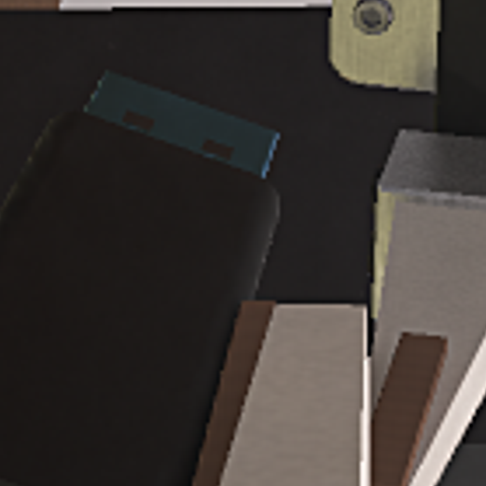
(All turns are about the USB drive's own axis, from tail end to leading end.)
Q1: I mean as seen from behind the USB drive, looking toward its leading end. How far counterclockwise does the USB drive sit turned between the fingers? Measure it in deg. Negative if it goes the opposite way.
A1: -21
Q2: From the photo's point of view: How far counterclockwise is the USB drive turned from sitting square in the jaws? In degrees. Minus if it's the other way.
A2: -21
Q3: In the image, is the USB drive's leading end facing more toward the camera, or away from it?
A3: Away
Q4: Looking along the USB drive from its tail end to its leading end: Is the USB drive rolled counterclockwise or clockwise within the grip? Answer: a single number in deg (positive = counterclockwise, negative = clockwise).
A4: -21
